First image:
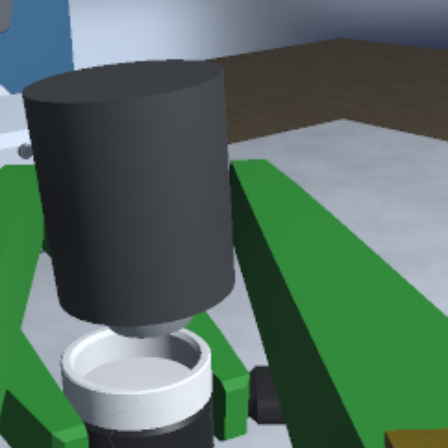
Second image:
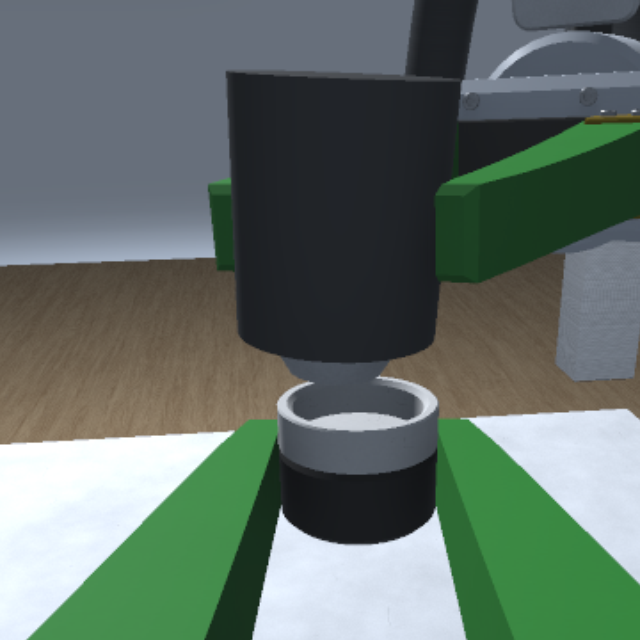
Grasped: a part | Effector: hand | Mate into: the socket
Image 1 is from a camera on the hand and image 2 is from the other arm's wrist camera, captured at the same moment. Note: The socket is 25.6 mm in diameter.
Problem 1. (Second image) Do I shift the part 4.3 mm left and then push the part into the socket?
Not yet. That move goes the wrong way. Tilt the part's back end 3° left, pivoting on its tip. Shift the part 4.3 mm right. Then slide it straight in.
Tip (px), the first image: (150, 318)
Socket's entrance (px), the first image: (135, 354)
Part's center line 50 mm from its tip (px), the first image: (122, 81)
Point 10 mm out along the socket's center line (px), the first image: (132, 310)
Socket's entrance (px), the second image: (357, 400)
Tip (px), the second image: (335, 368)
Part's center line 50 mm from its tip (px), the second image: (344, 78)
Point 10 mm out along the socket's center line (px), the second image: (357, 350)
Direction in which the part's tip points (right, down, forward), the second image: [-0.04, 0.90, 0.44]
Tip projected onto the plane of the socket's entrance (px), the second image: (335, 402)
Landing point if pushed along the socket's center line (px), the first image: (151, 347)

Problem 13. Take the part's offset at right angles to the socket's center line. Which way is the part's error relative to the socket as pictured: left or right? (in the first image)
Right

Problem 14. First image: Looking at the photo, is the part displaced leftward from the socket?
No
